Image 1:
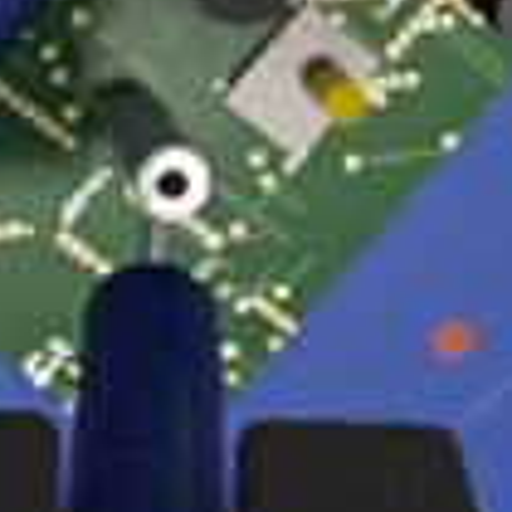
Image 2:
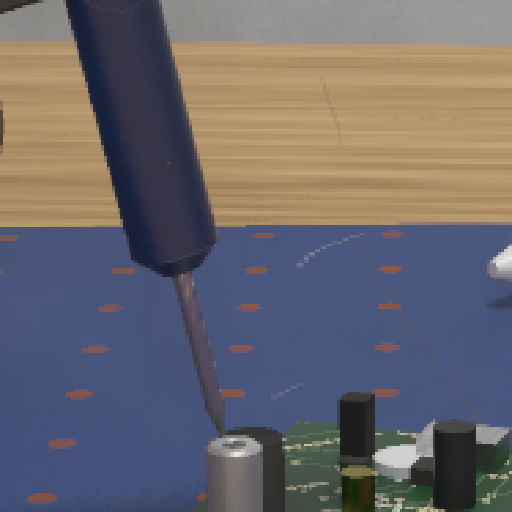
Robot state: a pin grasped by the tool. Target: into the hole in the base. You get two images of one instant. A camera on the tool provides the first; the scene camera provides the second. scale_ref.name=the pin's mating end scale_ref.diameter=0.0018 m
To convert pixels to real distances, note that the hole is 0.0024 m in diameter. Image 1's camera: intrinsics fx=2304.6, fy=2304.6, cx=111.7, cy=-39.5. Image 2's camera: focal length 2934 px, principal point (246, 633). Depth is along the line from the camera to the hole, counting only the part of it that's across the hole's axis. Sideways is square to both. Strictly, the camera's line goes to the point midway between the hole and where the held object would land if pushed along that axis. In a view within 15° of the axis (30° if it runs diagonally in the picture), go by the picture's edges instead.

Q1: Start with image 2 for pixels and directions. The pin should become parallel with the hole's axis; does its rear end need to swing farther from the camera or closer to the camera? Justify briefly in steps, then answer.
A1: If it were straight, the pin would be seen about 71° from end-on
It's seen about 68° from end-on
Its rear end leans 71 - 68 = 3° closer to the camera, so its leading end points farther from the camera
Answer: farther
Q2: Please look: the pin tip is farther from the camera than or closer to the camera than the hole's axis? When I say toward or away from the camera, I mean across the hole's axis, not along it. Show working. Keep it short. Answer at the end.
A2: Image 2: leading end at (223, 436), hole at (234, 443)
Image 1: leading end at (155, 214), hole at (173, 184)
Let g be the gap along the axis, d the offset away from image 2's camera, and s the offset to the right in image 2
s ≈ -1.0 mm
In image 2 it looks 0.7 mm out along the axis: 0.95 g + 0.32 d = 0.7
In image 1 it looks -2.2 mm across the axis (right is positive): 0.75 d + 0.66 s = -2.2
Solving: g = 1.4 mm, d = -2.1 mm
Answer: closer
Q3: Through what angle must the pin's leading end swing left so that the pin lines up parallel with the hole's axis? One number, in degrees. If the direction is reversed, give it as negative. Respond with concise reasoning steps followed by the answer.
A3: Leading end at (223, 436)
30 mm back along its center line: (147, 138)
If it were straight, that would be at (214, 125)
The difference has a component of 66.7 px left
At about 10.95 px/mm, that's 66.7 / 10.95 = 6.1 mm
Its rear end leans asin(6.1 / 30) = 12° that way, so its leading end points right
Answer: +12
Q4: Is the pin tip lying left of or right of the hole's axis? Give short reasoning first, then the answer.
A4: Leading end at (223, 436), hole at (234, 443)
Gap along the axis ≈ 1.4 mm
Pushed straight in, it lands at (223, 450)
Its miss has a component of 10.9 px left
Scale that way ≈ 10.42 px/mm
Offset = 10.9 / 10.42 = 1.0 mm
Answer: left
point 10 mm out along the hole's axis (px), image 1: (205, 236)
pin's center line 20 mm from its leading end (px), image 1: (151, 329)
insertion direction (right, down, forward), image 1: [-0.18, -0.24, 0.95]
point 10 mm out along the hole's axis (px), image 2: (231, 343)
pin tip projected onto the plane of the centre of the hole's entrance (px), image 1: (150, 207)
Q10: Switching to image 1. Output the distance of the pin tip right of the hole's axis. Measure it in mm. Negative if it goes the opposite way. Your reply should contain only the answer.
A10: -2.1
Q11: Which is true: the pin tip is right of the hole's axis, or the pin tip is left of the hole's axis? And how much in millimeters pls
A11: 2.1 mm left
